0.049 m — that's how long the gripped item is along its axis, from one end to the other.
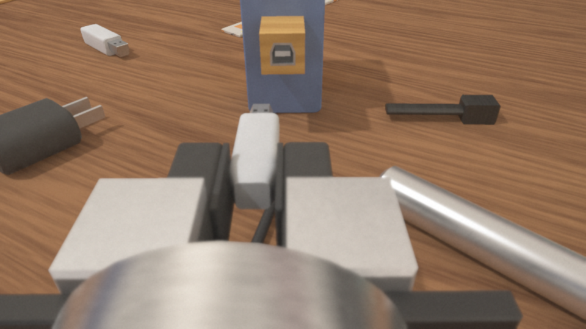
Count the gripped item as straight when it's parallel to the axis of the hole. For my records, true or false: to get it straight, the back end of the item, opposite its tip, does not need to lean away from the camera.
False
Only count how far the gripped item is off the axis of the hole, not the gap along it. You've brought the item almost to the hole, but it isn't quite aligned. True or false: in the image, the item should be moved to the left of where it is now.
False
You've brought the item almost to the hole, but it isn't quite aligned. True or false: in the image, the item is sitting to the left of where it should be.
True
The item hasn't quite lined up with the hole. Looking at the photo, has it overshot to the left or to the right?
It has overshot to the left.
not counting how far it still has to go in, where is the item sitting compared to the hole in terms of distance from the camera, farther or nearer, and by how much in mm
farther, 6 mm
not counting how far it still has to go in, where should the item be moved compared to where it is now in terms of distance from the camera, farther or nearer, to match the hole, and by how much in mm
nearer, 6 mm
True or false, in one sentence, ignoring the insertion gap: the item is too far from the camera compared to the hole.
True, it is too far from the camera.
